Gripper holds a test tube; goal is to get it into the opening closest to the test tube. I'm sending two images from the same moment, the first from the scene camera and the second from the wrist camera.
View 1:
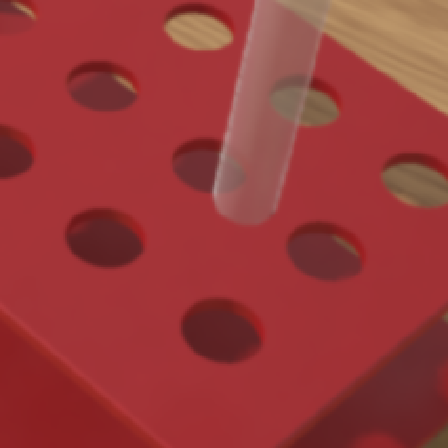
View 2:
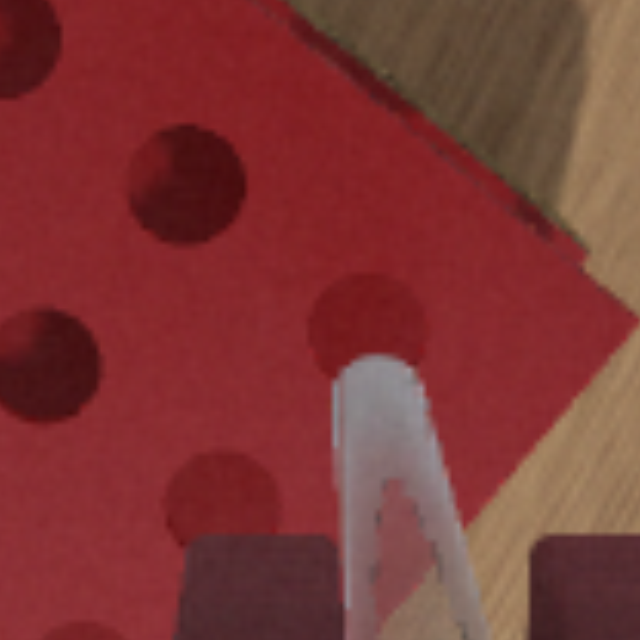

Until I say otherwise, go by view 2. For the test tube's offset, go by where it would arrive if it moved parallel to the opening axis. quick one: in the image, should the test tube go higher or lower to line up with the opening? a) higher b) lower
a
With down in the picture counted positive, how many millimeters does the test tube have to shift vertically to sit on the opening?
-1 mm
